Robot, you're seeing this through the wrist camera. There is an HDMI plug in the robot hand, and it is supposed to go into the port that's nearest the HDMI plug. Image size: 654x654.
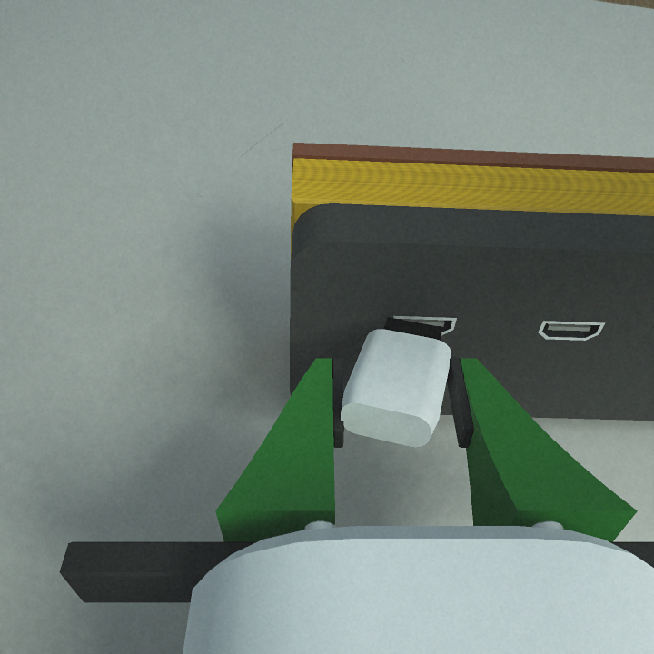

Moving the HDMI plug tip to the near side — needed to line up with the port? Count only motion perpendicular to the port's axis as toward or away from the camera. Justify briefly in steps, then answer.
Tip at (414, 328), port at (423, 326)
Gap along the axis ≈ 3.5 mm
Pushed straight in, it lands at (412, 319)
Its miss has a component of 8.5 px to the near side
Scale that way ≈ 2.66 px/mm
Offset = 8.5 / 2.66 = 3.2 mm
Answer: No

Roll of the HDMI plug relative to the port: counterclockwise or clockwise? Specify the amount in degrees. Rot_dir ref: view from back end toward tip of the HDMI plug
3° counterclockwise

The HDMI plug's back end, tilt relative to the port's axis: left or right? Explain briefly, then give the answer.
Tip at (414, 328)
30 mm back along its center line: (390, 405)
If it were straight, that would be at (428, 427)
The difference has a component of 33.0 px left
At about 4.65 px/mm, that's 33.0 / 4.65 = 7.1 mm
Its back end leans asin(7.1 / 30) = 14° that way, so its tip points right
Answer: Left

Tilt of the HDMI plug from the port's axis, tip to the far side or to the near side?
Far side

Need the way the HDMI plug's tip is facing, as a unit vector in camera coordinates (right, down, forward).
[0.28, -0.54, 0.79]

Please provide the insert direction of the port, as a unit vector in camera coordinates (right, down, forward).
[0.00, -0.72, 0.69]

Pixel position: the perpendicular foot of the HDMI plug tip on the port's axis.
(424, 335)
